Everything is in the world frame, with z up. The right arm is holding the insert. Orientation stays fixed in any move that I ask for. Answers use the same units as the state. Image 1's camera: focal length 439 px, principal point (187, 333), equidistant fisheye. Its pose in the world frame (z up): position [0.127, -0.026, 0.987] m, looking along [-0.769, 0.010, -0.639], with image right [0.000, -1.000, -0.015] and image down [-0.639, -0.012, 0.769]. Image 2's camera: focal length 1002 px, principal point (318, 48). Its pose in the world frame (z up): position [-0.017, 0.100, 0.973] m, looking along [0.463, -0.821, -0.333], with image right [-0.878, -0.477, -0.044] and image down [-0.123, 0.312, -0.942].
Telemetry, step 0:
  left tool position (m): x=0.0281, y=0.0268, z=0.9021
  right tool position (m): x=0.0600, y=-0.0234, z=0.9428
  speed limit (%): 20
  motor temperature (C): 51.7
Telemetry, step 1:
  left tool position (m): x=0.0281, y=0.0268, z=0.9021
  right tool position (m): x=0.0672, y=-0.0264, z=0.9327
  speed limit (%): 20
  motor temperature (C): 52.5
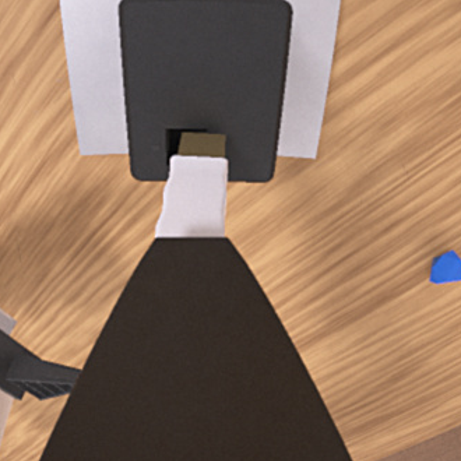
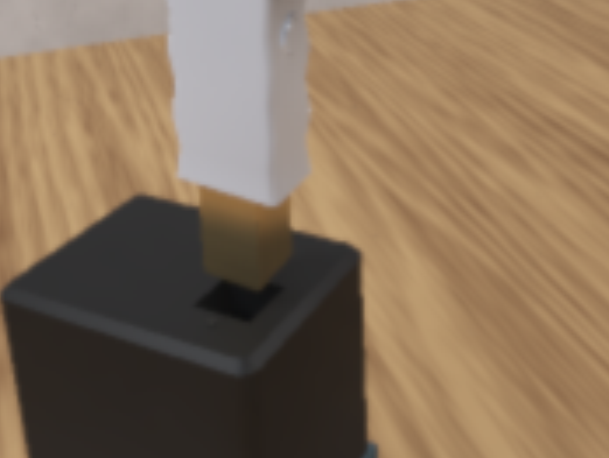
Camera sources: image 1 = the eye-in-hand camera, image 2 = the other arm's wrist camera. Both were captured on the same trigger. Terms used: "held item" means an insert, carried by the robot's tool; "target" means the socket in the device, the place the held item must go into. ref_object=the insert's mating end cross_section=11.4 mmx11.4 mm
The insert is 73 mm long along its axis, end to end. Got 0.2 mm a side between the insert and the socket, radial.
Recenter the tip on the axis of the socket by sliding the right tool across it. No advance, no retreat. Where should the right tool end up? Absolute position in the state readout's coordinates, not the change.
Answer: x=0.0664, y=-0.0218, z=0.9327

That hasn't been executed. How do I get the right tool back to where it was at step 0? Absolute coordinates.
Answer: x=0.0600, y=-0.0234, z=0.9428
